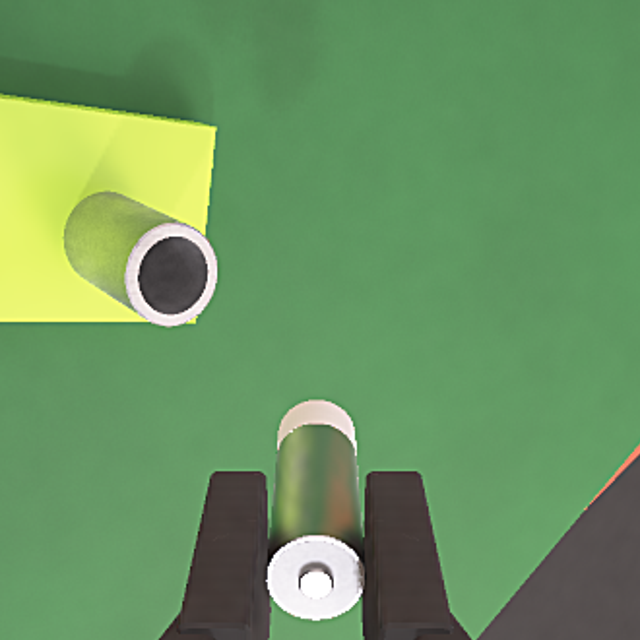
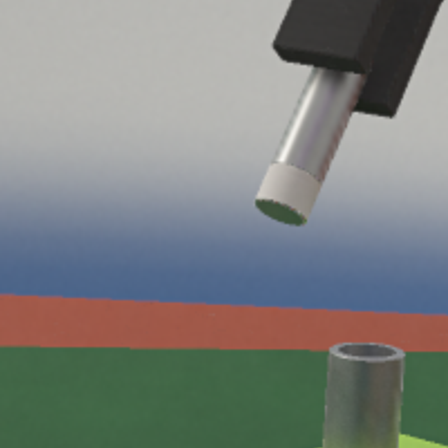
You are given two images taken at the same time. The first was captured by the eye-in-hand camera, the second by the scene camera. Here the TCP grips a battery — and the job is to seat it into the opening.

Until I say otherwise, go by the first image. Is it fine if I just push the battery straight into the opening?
No. Tilt the battery's back end 19° toward the top of the picture and 29° further from the camera, pivoting on its leading end. Move the battery 12 mm toward the top of the picture and 22 mm nearer to the camera. Then slide it straight in.
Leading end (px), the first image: (316, 435)
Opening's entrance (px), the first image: (173, 276)
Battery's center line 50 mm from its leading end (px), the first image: (316, 580)
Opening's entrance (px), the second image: (367, 350)
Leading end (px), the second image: (279, 213)
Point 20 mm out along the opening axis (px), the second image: (372, 276)
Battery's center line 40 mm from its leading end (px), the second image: (335, 82)
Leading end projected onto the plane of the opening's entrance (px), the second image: (272, 343)
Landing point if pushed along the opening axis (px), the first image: (225, 375)
